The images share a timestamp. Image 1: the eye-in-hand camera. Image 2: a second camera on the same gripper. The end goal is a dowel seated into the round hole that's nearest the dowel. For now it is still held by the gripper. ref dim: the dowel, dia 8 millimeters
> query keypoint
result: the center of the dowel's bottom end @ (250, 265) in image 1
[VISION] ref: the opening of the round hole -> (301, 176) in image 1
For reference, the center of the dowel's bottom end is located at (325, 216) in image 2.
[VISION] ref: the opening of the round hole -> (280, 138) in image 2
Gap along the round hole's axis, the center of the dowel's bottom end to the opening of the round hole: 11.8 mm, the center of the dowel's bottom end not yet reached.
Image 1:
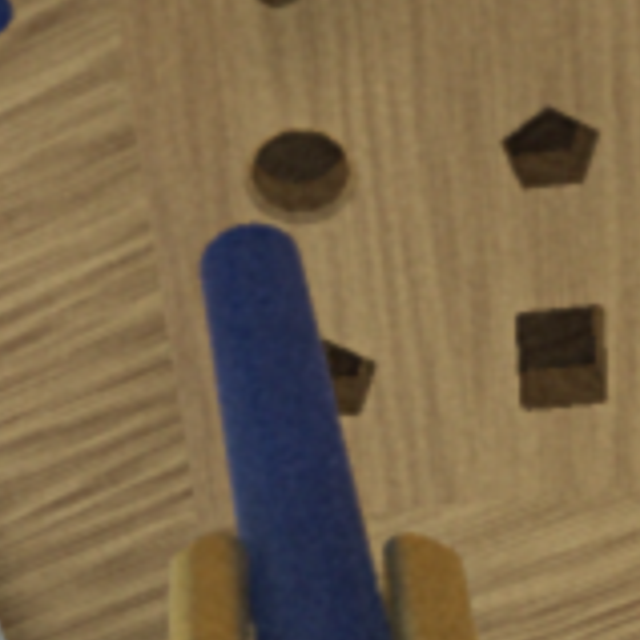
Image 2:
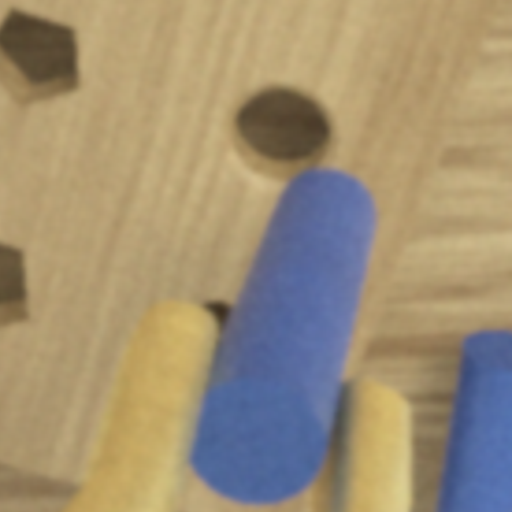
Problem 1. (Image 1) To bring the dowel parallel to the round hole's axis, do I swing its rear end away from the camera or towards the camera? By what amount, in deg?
towards, 2°
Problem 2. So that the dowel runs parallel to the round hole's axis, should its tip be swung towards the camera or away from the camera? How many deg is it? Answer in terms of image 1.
away, 2°
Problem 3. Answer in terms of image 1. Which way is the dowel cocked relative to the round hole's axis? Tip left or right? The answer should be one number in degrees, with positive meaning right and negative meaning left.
-5
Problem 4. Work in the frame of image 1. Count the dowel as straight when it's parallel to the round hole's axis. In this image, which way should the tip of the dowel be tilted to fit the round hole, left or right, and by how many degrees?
Right, 5 degrees
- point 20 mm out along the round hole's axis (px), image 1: (317, 334)
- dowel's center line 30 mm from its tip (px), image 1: (312, 587)
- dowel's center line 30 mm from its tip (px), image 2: (273, 382)
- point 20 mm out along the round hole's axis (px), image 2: (264, 237)
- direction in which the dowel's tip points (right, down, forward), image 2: [0.01, -0.37, 0.93]
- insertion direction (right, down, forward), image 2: [-0.06, -0.43, 0.90]
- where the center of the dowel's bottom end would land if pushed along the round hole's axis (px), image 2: (330, 160)
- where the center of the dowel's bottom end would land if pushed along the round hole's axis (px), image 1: (246, 177)
